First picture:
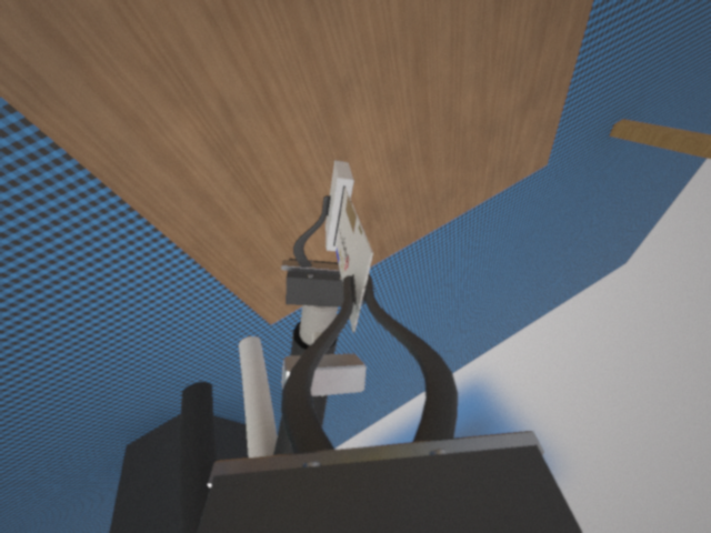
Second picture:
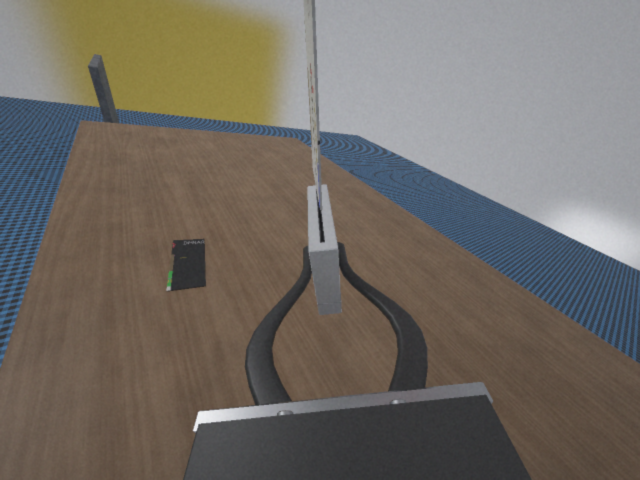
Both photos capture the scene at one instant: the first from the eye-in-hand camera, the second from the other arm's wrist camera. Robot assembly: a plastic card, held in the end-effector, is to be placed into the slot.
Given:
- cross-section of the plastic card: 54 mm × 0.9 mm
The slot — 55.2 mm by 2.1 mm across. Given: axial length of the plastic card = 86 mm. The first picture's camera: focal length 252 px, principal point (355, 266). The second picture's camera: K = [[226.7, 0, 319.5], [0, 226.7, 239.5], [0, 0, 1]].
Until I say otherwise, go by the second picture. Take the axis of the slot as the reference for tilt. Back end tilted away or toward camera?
away
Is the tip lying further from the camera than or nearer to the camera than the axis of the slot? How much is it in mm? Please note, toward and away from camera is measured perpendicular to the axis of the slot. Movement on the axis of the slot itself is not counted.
further, 3.6 mm
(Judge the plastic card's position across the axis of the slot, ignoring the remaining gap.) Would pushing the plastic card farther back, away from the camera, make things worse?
Yes
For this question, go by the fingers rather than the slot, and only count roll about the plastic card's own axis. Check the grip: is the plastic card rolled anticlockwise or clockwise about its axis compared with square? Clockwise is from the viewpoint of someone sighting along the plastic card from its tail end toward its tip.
clockwise
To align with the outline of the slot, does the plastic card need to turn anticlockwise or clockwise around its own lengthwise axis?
clockwise
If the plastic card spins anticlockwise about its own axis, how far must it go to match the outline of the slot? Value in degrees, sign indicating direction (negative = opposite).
-2
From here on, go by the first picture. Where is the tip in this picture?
(340, 221)
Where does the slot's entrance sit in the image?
(338, 218)
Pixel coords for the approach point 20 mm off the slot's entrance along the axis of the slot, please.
(340, 230)
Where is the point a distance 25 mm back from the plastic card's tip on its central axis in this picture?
(345, 237)
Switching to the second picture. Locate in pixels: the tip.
(316, 185)
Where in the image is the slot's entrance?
(319, 210)
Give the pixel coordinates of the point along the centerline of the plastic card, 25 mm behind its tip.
(314, 132)
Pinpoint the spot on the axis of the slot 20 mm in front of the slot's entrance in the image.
(315, 173)
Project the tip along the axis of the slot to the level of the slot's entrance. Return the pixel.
(319, 207)
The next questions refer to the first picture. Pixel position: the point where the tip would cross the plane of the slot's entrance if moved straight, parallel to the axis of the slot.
(339, 214)
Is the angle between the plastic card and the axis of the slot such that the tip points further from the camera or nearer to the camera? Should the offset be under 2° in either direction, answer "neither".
neither
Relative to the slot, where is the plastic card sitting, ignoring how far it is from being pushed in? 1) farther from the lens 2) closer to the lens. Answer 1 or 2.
2
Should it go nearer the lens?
No
